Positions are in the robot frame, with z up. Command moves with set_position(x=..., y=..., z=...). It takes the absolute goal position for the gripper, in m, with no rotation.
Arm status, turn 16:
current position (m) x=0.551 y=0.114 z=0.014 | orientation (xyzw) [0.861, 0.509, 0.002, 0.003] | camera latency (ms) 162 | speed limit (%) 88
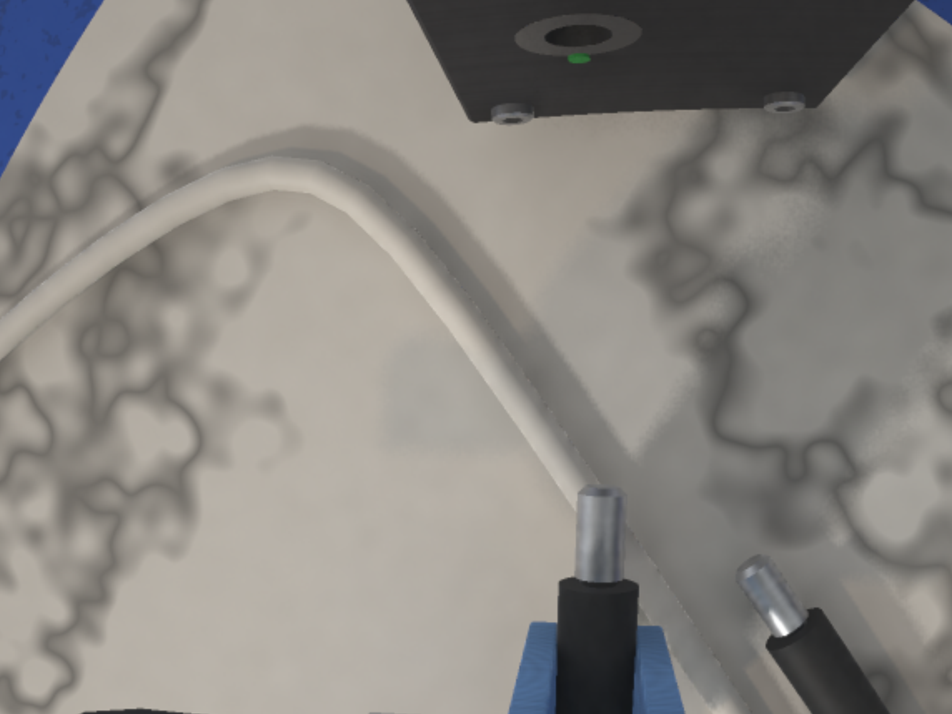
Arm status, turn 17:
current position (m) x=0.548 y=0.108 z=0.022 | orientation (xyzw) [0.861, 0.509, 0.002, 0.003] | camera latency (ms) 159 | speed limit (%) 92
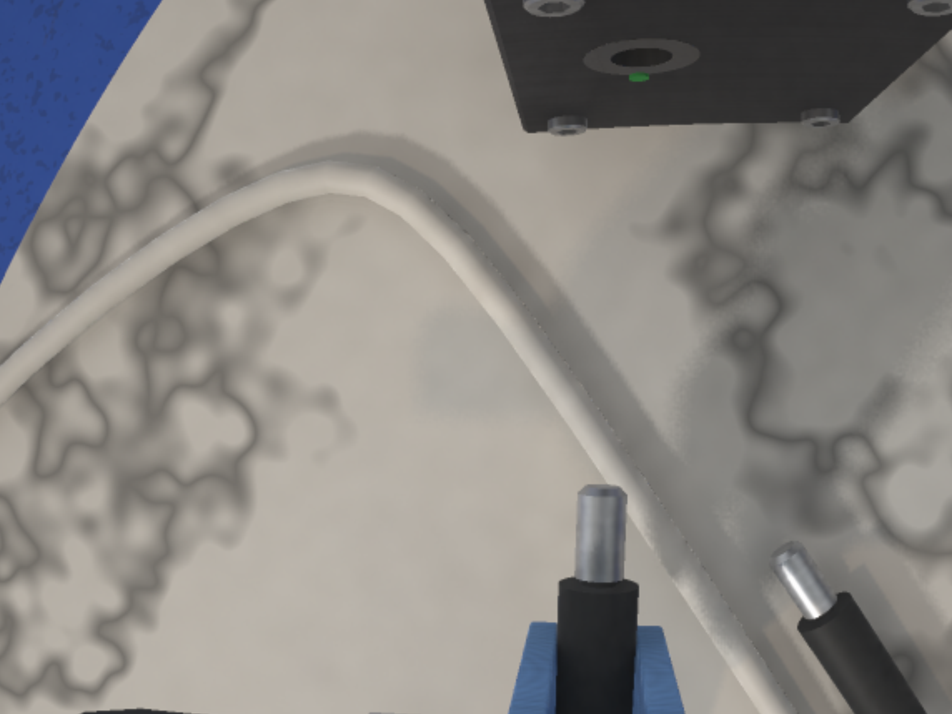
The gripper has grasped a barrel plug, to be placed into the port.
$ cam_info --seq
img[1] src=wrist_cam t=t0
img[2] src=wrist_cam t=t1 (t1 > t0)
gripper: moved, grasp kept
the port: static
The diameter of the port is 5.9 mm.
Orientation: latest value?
[0.861, 0.509, 0.002, 0.003]

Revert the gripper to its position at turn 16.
set_position(x=0.551, y=0.114, z=0.014)

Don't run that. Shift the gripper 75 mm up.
set_position(x=0.548, y=0.108, z=0.097)
